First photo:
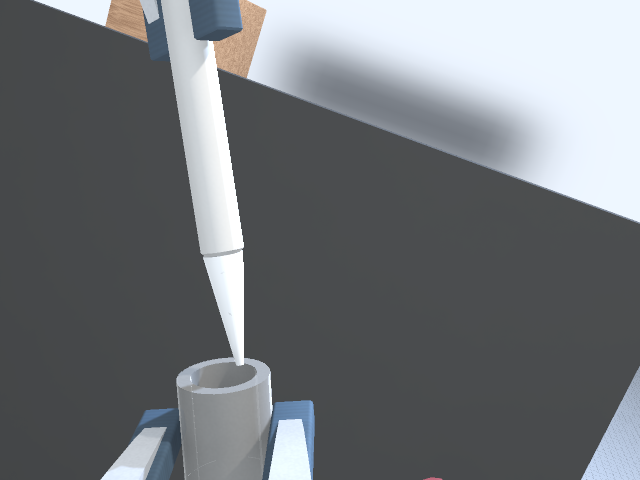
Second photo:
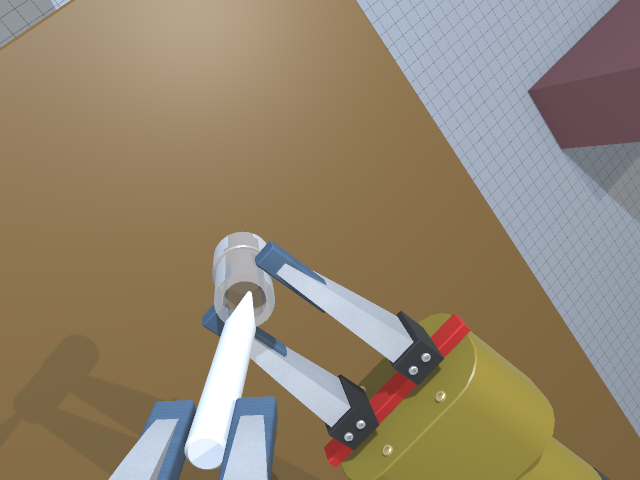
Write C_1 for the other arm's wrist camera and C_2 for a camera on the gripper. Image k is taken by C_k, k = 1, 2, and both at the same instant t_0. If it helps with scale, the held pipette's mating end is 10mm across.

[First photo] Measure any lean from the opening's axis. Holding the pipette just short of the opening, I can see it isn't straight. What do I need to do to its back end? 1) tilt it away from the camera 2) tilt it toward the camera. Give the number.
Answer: 2
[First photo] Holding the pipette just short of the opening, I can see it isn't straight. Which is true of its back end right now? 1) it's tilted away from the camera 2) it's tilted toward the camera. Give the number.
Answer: 1
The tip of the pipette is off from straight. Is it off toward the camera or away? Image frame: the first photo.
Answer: toward
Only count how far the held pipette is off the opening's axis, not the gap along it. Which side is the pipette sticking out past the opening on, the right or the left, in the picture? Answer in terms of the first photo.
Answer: right
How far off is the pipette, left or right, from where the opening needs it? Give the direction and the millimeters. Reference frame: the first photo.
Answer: 4.3 mm right
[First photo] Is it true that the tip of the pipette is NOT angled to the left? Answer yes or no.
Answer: yes
